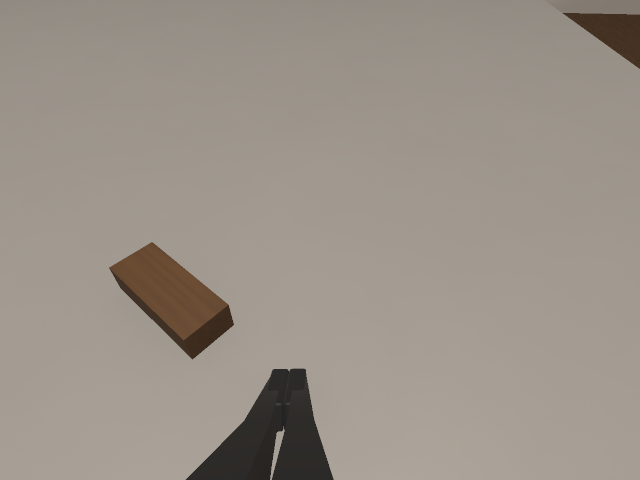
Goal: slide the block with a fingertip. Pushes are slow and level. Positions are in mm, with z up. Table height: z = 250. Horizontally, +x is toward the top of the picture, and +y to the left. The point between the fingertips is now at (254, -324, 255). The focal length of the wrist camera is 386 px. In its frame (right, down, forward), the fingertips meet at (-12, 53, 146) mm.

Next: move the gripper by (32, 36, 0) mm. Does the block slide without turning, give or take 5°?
No.

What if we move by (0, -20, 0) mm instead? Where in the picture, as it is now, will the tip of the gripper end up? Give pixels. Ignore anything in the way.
(341, 380)
